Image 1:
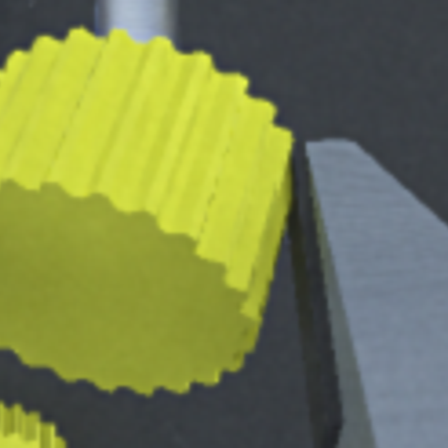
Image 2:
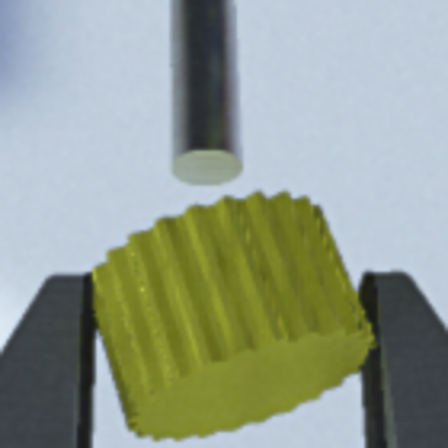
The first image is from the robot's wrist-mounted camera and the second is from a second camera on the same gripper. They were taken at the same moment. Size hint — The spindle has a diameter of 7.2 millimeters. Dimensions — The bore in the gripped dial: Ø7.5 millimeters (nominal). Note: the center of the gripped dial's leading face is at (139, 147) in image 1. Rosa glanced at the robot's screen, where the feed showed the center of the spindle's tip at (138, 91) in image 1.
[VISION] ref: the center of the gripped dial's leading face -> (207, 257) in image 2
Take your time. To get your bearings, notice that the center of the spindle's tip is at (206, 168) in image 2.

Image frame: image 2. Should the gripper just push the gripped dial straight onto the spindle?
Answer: No. Swing the gripped dial's back end 16° left, pivoting on its leading end. Move the gripped dial 2.9 mm towards the camera. Then push it straight on.
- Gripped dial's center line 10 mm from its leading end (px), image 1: (100, 249)
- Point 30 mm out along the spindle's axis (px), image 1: (142, 419)
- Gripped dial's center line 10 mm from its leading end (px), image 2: (239, 349)
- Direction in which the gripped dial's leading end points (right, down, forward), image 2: [-0.27, -0.75, 0.60]
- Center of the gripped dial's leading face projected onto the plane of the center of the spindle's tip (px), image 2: (206, 183)
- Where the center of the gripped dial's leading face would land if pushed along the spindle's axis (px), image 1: (138, 66)
